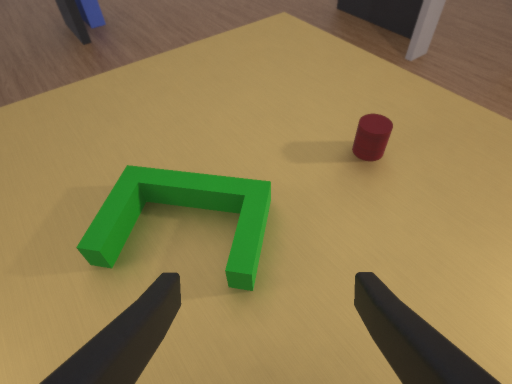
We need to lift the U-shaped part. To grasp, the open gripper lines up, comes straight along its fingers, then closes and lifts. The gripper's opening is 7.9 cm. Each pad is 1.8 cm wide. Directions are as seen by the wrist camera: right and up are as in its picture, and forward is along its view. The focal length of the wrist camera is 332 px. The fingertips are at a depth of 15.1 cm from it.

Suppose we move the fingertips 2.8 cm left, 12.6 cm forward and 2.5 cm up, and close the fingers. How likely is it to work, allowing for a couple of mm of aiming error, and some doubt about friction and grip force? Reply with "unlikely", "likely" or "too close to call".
likely

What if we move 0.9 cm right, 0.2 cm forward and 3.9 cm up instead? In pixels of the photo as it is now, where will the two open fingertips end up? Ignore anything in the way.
(201, 204) and (373, 203)

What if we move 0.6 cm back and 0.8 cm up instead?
(177, 276) and (358, 276)
